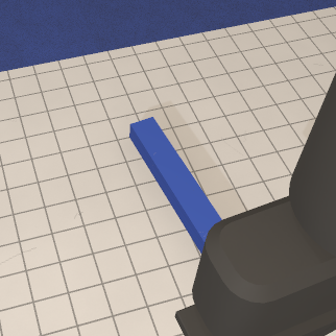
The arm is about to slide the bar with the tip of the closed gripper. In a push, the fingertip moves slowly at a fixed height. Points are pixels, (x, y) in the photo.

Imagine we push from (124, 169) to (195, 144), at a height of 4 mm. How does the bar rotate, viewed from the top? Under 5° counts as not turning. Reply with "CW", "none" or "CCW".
CW
